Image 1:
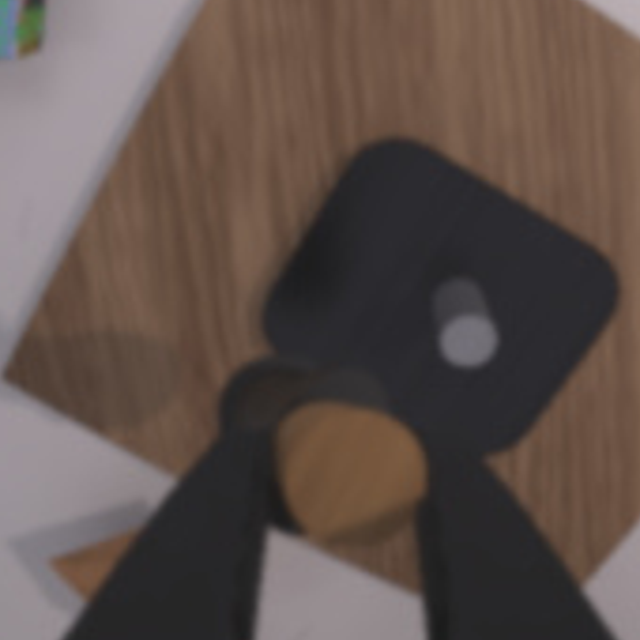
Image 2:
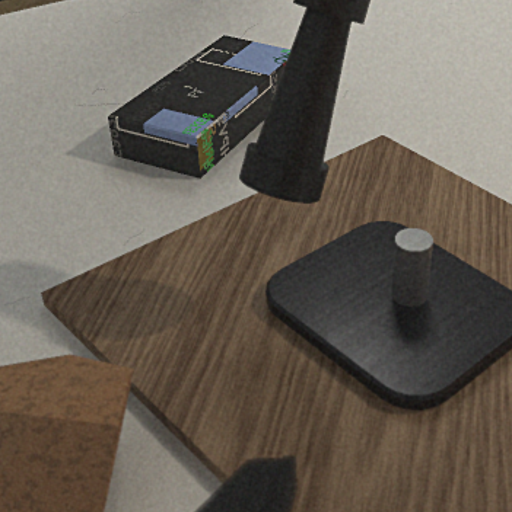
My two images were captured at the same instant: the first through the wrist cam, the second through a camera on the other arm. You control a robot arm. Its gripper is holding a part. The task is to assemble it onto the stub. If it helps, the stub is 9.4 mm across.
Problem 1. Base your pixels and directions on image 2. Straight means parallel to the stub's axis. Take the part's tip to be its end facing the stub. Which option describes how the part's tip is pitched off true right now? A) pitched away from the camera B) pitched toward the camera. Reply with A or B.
B

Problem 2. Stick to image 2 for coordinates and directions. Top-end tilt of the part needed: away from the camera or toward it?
The top end needs tilting 21° toward the camera.

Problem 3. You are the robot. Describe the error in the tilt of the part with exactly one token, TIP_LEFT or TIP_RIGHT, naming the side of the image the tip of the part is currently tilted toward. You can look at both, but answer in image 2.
TIP_LEFT

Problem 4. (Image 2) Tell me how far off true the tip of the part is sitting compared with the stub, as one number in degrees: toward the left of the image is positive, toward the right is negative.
15°

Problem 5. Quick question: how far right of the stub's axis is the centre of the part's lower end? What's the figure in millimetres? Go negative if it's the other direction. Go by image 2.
-32.5

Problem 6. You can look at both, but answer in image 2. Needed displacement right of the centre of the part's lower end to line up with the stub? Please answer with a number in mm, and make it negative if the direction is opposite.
32.5
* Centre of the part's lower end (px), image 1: [276, 414]
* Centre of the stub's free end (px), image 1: [468, 341]
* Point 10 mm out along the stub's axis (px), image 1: [476, 366]
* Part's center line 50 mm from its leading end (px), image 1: [319, 450]
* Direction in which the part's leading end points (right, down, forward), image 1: [-0.16, 0.19, 0.97]
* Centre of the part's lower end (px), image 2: [279, 188]
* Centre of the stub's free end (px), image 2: [414, 239]
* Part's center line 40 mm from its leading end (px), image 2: [326, 22]
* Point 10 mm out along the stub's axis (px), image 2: [416, 206]
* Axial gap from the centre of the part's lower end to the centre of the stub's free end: 13.1 mm
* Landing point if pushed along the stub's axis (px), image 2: [281, 233]
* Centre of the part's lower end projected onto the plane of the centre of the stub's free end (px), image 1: [281, 378]

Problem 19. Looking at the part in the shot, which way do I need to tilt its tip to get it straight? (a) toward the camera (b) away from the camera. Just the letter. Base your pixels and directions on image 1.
a
